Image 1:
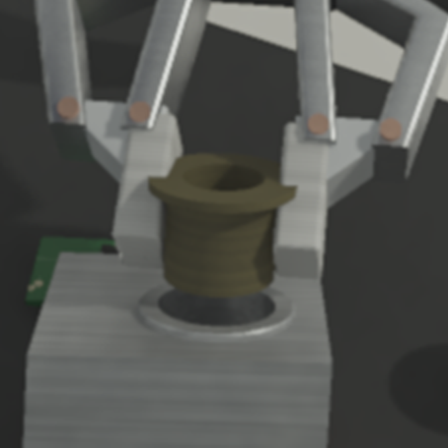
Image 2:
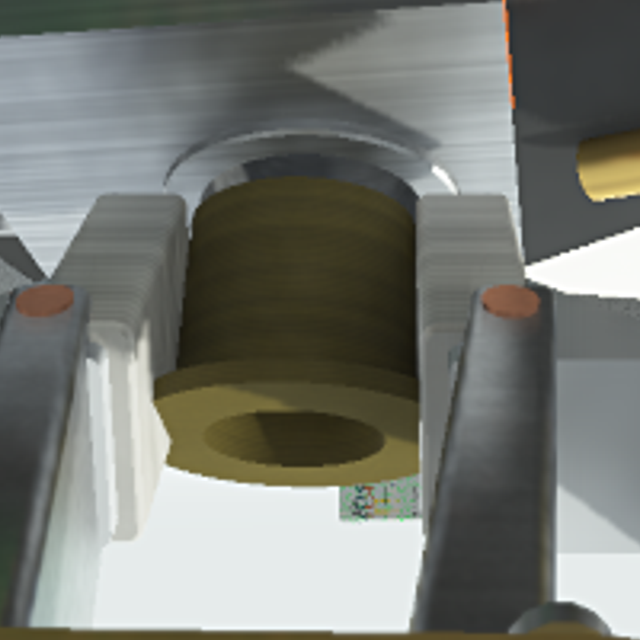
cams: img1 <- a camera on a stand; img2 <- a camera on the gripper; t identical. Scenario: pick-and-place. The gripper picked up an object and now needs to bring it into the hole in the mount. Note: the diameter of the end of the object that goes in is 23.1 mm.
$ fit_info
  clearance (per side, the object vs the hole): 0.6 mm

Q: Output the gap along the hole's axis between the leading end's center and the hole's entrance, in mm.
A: 4.5 mm
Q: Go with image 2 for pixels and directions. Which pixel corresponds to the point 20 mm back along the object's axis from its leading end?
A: [294, 430]
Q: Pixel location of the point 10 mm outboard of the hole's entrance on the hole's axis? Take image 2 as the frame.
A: [307, 300]
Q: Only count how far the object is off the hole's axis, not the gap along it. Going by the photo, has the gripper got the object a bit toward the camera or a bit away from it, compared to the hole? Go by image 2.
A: A bit toward the camera, 4.6 mm.
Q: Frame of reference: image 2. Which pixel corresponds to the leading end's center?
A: [303, 229]
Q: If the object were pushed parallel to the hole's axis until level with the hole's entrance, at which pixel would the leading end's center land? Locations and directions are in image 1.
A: [217, 296]
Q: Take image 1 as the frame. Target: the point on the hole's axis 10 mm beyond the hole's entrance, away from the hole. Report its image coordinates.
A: [219, 256]
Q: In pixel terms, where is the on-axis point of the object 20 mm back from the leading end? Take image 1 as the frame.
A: [223, 181]
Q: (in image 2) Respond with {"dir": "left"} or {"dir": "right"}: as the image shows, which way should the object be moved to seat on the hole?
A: {"dir": "right"}
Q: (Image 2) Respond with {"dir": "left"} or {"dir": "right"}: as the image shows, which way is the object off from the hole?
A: {"dir": "left"}
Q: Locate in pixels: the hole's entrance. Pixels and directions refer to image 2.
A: [311, 212]
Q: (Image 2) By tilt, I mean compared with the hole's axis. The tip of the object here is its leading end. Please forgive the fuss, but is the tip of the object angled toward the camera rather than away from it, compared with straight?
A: Yes
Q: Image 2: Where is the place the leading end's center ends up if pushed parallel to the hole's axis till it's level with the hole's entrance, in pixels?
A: [305, 191]
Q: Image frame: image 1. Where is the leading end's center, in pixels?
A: [219, 274]
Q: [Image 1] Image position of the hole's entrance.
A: [216, 304]
